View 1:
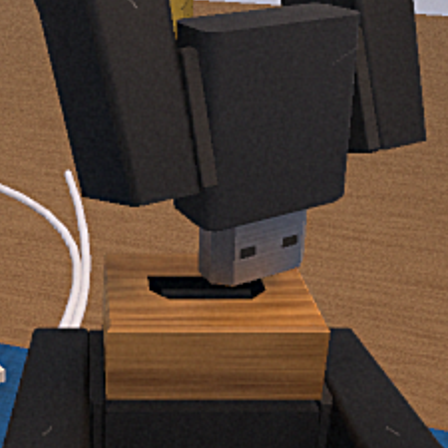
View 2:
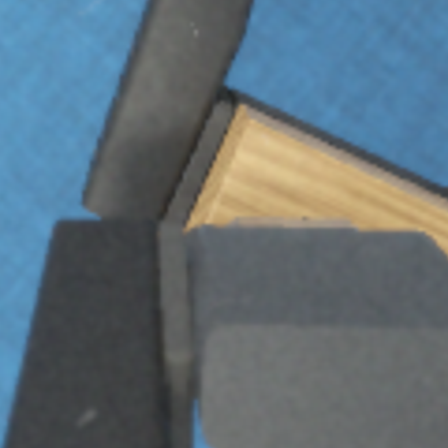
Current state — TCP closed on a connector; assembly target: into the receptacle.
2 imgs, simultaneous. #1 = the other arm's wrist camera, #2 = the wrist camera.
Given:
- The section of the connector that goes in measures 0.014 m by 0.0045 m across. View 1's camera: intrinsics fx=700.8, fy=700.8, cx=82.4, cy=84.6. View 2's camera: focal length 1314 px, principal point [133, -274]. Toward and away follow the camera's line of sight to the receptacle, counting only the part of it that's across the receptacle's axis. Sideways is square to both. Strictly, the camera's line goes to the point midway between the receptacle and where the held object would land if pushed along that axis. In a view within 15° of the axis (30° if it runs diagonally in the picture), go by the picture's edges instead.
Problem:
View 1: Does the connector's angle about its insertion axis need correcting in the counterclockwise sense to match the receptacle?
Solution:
No.
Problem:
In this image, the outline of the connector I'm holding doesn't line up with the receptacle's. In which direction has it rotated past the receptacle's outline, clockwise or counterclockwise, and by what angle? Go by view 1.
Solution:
Counterclockwise, 23°.
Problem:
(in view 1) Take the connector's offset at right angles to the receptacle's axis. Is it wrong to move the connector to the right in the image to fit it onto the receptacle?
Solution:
Yes
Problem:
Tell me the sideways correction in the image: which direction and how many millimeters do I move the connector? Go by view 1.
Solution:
Left, 5.8 mm
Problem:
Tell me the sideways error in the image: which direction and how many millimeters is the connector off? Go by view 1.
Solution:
Right, 5.8 mm
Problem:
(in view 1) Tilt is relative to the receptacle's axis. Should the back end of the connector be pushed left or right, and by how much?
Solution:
Right, 2°
